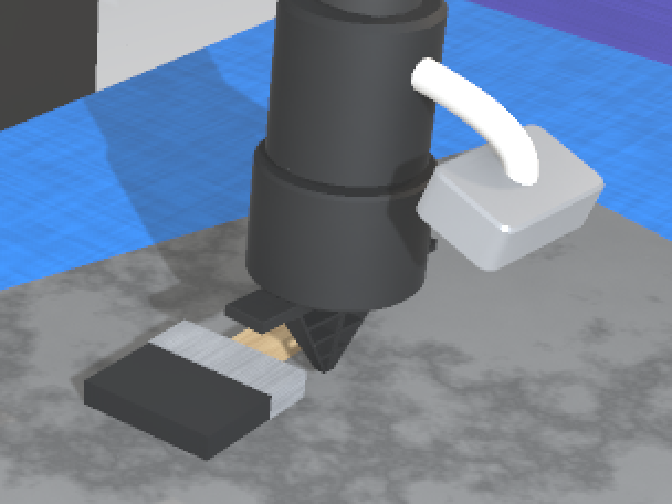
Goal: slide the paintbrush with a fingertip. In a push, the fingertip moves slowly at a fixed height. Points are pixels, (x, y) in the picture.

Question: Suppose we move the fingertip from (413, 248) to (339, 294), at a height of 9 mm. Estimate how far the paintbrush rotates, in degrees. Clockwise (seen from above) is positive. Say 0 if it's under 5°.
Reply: 0
